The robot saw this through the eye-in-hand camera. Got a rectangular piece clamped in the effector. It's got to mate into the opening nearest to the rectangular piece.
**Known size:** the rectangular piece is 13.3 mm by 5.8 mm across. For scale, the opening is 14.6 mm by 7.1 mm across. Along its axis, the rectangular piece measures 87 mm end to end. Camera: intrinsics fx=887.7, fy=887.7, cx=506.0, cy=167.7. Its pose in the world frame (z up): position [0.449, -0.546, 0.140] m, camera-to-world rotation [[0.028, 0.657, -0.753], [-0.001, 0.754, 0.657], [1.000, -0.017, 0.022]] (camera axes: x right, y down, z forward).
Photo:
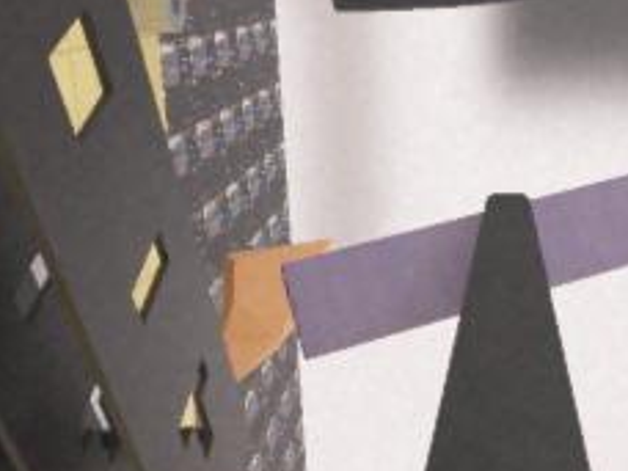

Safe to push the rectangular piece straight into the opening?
No. Tilt the rectangular piece's back end 14 degrees toward the bottom of the picture and 15 degrees nearer to the camera, pivoting on its tip. Roll it 22 degrees clockwise, as seen from its back end. Shift the rectangular piece 0.0058 m toward the top of the picture and 0.0113 m further from the camera. Then guide it straight in.
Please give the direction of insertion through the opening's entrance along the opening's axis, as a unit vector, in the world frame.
[0.00, 0.00, -1.00]
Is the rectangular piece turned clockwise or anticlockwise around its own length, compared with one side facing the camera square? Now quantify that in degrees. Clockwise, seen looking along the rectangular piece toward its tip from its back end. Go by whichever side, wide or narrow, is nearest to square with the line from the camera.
22 degrees clockwise
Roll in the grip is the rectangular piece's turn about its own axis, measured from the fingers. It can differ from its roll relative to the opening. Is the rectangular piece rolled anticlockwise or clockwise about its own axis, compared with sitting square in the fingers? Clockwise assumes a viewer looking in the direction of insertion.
Anticlockwise
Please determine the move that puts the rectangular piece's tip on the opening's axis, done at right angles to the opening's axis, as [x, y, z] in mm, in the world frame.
[-11.8, 4.7, 0.0]
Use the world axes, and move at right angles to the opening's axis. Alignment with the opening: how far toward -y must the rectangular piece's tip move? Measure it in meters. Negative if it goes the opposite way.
-0.0047
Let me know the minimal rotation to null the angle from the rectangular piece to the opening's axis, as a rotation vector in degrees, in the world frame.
[2, 21, 0]
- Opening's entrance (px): x=152, y=276
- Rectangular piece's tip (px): x=292, y=312
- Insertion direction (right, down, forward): [-1.00, 0.02, -0.02]
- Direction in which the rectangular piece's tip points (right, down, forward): [-0.93, 0.23, -0.30]
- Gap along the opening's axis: 0.0246 m
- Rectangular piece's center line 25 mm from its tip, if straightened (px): x=464, y=309
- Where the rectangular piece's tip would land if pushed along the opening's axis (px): x=121, y=316
